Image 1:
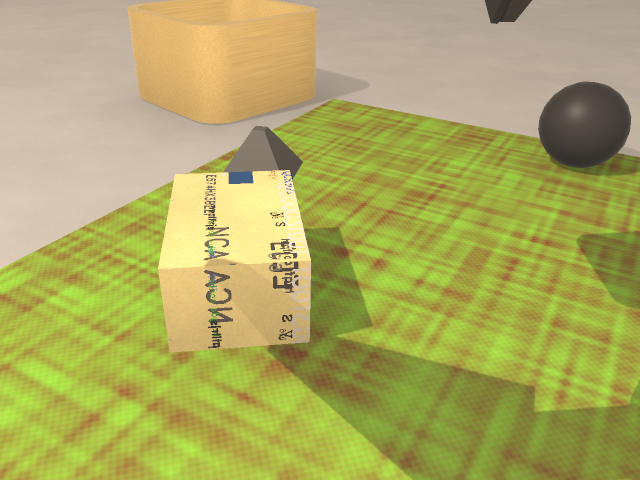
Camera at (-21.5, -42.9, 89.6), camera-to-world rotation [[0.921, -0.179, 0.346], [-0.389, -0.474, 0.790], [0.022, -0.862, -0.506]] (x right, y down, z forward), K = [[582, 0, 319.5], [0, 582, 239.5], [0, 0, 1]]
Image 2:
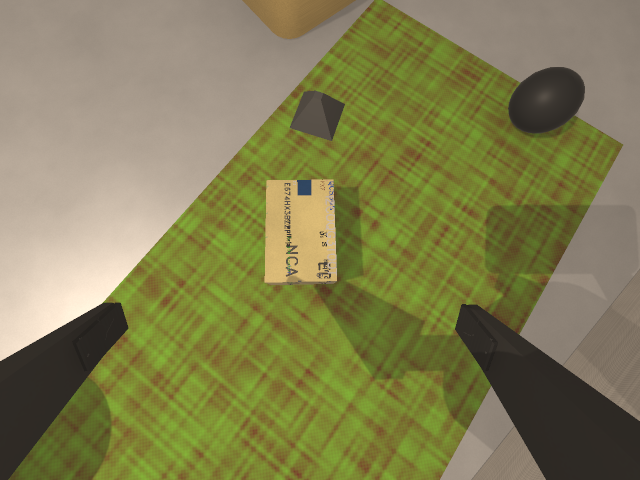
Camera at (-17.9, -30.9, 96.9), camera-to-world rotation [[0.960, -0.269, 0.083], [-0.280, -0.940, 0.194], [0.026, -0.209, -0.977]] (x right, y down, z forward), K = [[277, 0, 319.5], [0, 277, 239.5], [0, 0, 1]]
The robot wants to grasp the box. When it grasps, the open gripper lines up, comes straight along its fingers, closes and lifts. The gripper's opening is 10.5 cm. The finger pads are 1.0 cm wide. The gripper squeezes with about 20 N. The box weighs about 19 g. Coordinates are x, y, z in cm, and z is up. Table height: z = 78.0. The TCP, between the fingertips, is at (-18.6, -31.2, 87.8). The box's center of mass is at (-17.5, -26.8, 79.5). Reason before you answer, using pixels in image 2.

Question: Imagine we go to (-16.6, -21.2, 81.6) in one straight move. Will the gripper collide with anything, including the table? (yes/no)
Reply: Path of the gripper's tip: (293, 315) to (289, 137)
Height above the table: 9.8 cm to 3.6 cm
Nothing is in the way.
Answer: no
